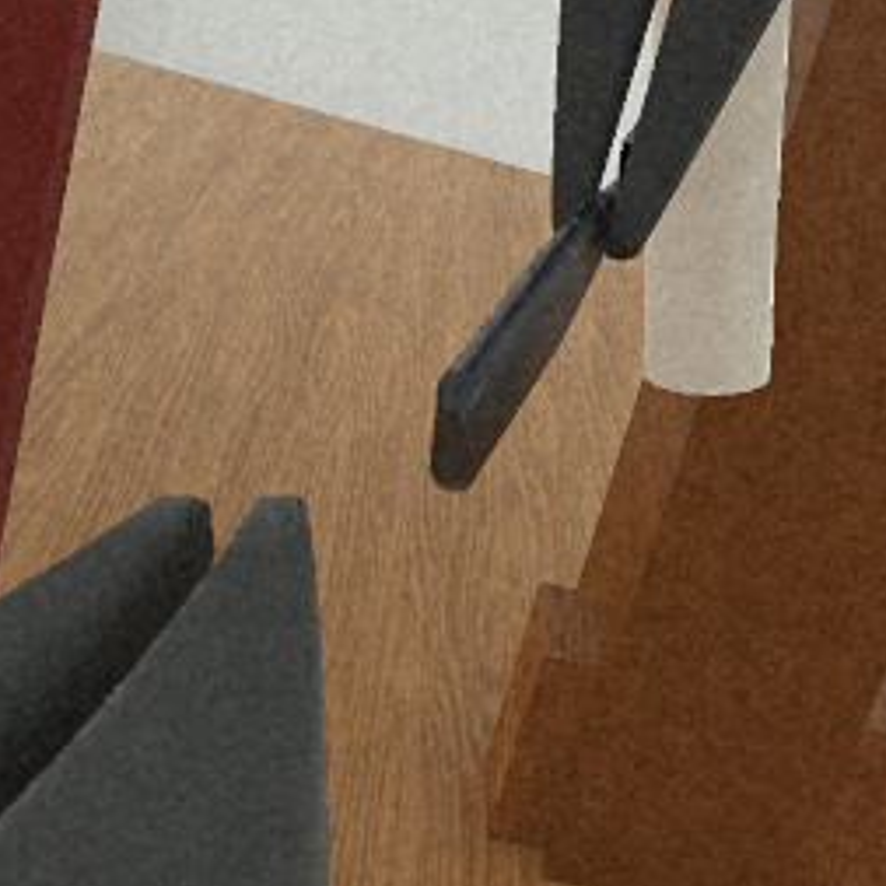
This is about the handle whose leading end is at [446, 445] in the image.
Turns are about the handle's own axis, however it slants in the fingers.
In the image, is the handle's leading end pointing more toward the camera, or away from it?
Toward
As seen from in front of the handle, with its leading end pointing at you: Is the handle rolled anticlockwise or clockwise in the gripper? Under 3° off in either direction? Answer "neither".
neither
